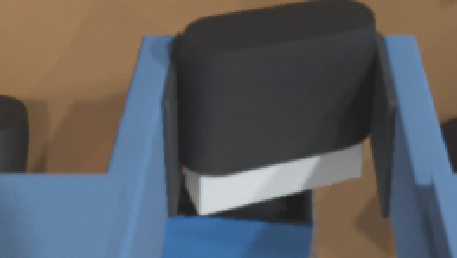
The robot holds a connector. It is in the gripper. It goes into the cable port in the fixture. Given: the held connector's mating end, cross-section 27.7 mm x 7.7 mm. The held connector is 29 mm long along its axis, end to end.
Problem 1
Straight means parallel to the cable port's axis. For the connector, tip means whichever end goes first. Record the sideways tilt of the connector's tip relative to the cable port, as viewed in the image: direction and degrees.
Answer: Right, 2.9°
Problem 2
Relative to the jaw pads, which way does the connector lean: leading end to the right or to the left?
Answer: left
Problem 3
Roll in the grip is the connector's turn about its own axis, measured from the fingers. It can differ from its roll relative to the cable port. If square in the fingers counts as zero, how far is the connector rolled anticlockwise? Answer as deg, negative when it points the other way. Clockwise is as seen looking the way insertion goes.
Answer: 22.3
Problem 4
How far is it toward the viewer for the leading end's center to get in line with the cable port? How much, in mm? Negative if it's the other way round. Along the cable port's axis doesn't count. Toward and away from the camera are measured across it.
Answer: -0.3
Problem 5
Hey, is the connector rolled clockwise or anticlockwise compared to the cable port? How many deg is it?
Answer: anticlockwise, 22.2°
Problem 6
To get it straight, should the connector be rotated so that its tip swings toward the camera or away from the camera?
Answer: Away from the camera
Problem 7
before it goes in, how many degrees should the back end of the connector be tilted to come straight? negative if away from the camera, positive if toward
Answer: +2.2°
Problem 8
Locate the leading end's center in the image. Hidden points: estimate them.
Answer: (274, 181)
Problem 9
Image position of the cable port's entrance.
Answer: (219, 197)
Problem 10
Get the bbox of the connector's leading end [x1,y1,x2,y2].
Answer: [185, 149, 361, 216]
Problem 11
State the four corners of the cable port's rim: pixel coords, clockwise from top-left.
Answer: (138, 174), (304, 186), (305, 220), (130, 208)
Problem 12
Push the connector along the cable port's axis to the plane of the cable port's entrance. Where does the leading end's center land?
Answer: (272, 203)
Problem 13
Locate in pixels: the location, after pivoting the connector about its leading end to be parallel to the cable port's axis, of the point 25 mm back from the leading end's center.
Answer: (289, 48)
